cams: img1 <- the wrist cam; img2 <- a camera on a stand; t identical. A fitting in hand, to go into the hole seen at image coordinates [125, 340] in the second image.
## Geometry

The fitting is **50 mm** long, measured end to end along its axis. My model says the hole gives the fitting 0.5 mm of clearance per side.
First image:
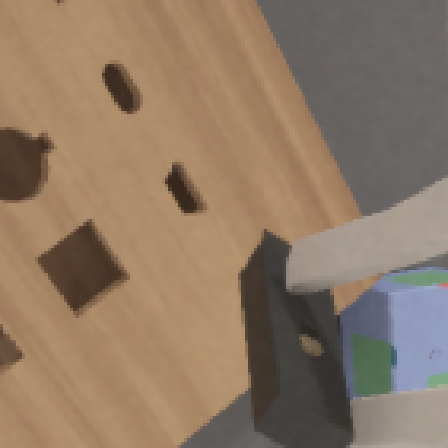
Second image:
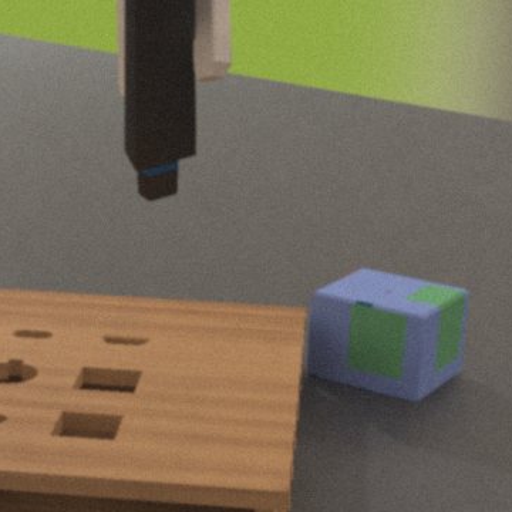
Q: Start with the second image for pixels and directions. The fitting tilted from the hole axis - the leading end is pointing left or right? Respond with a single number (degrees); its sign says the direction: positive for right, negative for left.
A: 1.4
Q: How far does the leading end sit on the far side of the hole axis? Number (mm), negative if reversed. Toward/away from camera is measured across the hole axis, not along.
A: -3
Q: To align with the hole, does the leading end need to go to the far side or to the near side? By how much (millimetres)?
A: far side, 3 mm
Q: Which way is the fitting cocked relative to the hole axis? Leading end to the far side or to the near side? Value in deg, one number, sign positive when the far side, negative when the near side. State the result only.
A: 31.2
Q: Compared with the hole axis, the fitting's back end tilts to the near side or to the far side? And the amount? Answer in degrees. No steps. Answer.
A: near side, 31.2°
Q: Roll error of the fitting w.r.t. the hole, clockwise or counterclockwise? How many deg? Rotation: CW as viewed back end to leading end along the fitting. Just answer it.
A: counterclockwise, 29.3°
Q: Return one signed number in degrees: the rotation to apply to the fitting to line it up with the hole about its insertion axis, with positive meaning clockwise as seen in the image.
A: 29.3
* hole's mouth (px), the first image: (184, 192)
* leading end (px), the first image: (281, 249)
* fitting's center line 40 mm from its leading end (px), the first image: (299, 389)
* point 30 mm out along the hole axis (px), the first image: (270, 201)
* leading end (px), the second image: (160, 193)
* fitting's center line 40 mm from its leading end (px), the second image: (160, 21)
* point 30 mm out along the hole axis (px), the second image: (127, 191)
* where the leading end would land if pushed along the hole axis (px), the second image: (156, 346)
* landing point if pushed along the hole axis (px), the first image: (194, 234)
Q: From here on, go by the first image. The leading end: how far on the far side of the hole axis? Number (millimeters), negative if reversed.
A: 2
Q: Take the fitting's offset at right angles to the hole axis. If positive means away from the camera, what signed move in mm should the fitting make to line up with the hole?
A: -2 mm
